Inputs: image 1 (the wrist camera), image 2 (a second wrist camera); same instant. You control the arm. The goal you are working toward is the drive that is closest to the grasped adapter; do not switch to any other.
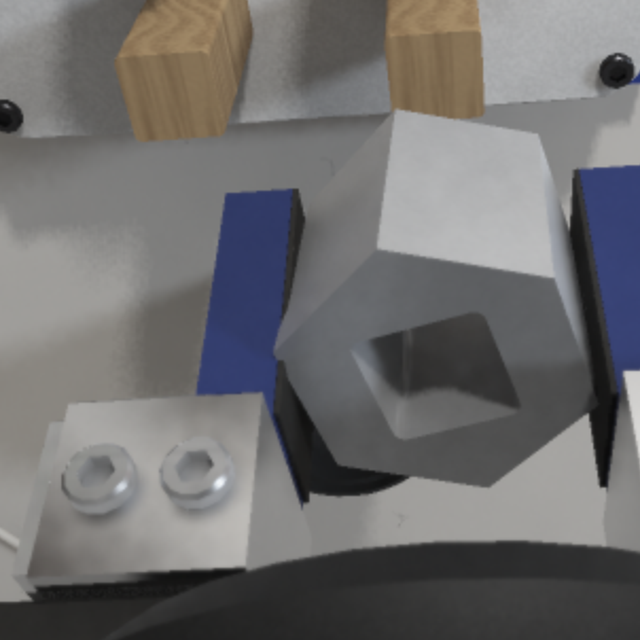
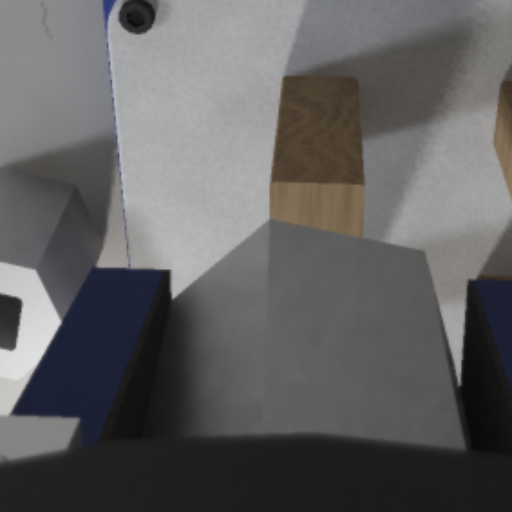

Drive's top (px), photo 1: [435, 78]
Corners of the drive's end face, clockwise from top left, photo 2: [269, 181], [365, 184], [361, 261], [269, 258]
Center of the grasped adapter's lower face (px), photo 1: [443, 224]
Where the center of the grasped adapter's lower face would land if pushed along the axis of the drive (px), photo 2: [316, 190]
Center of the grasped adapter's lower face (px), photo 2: [311, 332]
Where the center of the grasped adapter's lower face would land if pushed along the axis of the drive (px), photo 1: [439, 113]
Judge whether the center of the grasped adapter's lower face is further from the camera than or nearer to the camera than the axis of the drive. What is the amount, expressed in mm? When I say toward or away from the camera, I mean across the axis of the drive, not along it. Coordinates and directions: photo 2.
Nearer, 5.3 mm
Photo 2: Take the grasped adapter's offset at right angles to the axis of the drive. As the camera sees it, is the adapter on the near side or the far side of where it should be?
the near side
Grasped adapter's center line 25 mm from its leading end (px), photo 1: [438, 364]
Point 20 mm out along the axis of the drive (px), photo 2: [313, 326]
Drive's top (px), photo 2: [316, 222]
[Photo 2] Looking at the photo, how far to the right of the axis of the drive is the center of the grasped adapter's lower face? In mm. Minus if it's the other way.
-0.2
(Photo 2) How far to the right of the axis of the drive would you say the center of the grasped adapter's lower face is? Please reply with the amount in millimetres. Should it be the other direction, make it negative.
-0.2
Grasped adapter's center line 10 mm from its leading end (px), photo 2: [313, 410]
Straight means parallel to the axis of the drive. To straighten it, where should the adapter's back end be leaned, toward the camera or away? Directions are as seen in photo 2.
It should be leaned toward the camera.
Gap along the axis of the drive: 26.8 mm
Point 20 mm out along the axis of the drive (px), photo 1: [438, 155]
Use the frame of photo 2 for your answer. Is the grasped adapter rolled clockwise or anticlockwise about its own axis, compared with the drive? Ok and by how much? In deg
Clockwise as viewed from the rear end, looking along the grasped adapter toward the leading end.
Anticlockwise, 16 degrees
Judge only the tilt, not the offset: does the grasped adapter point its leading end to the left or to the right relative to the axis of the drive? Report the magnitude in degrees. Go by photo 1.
Right, 2 degrees
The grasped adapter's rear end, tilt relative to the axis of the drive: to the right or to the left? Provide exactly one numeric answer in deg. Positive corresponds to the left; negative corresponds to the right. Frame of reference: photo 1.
2
